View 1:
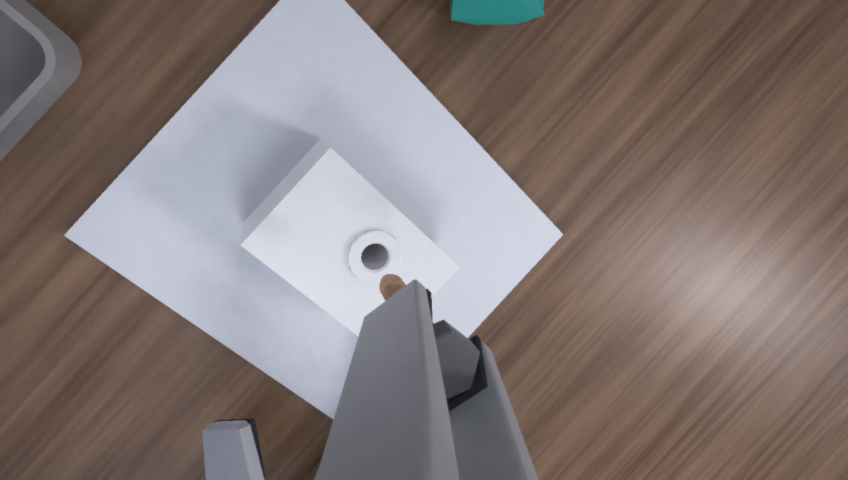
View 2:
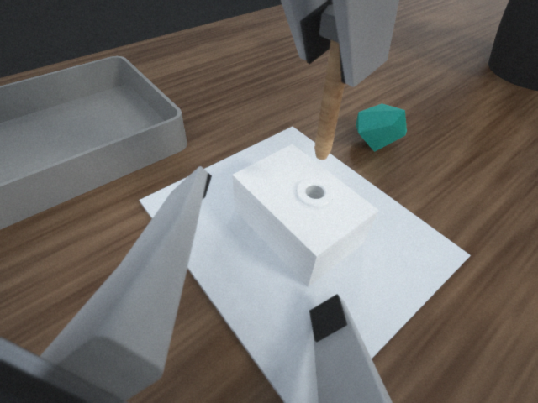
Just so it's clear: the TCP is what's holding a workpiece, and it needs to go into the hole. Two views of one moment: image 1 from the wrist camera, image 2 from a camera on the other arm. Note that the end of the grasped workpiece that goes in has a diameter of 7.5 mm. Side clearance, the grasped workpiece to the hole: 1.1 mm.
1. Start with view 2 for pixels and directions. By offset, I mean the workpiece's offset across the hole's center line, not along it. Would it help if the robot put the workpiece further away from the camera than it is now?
Yes

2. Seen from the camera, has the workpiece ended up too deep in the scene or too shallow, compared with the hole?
Too shallow

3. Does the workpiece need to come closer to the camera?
No.

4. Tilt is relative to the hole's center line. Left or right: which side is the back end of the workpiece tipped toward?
Left

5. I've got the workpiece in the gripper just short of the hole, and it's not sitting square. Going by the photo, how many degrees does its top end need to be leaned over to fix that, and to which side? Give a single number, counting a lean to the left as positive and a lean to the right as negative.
-2°

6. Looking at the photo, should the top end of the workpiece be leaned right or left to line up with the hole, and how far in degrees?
Right, 2°
